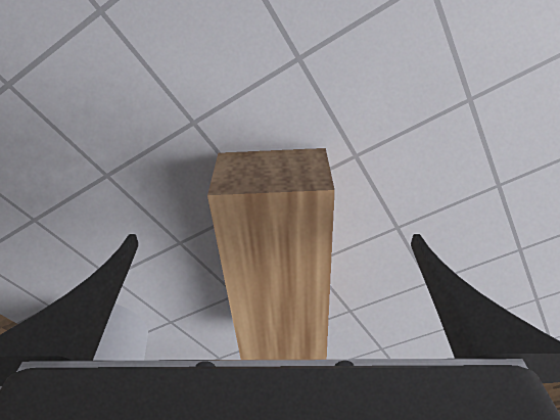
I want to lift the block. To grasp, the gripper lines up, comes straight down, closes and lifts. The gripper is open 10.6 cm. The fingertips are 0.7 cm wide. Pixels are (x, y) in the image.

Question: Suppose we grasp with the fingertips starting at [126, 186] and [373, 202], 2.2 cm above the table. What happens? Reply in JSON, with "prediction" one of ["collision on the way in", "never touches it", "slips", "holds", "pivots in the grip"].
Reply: {"prediction": "holds"}
